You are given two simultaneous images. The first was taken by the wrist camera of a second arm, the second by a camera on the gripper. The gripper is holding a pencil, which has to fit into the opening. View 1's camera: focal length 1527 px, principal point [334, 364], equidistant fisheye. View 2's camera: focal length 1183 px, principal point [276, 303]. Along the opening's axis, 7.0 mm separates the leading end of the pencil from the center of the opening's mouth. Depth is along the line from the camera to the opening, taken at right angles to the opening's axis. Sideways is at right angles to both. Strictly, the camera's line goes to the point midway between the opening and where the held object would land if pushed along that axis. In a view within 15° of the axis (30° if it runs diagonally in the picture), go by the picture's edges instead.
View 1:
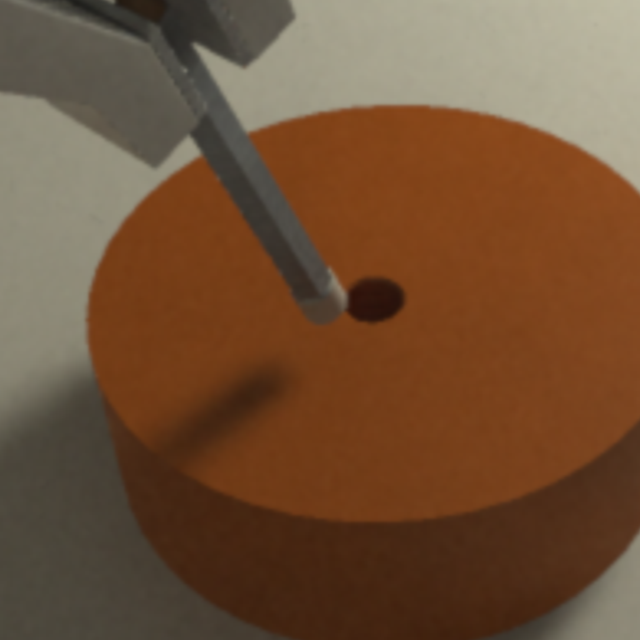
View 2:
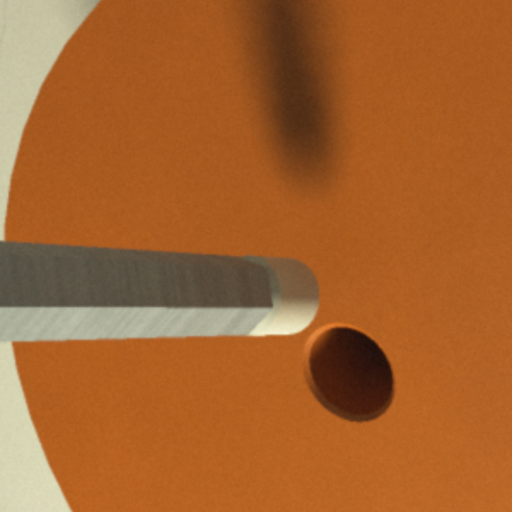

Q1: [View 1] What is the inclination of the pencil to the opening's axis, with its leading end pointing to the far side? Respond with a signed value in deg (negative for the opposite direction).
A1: 14
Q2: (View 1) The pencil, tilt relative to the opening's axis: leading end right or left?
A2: right
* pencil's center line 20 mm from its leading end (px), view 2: [172, 293]
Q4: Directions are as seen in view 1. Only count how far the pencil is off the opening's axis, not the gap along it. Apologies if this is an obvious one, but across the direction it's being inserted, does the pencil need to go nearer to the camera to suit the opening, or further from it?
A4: further
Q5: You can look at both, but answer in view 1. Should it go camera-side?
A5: No.
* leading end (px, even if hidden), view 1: [326, 307]
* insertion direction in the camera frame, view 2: [0.53, -0.34, 0.77]
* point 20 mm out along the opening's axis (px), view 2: [250, 450]
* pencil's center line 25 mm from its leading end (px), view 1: [279, 231]
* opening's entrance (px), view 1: [372, 299]
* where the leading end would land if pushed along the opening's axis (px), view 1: [329, 335]
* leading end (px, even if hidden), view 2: [292, 296]
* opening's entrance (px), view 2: [347, 373]
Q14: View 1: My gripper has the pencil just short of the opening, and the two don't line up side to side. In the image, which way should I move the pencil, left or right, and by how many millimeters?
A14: Right, 8.3 mm
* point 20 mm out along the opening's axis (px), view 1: [366, 215]
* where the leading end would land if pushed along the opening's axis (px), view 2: [325, 274]
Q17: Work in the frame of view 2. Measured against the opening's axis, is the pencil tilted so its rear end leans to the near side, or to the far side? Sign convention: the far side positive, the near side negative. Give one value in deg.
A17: -11
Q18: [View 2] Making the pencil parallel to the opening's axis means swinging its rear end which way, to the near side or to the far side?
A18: far side
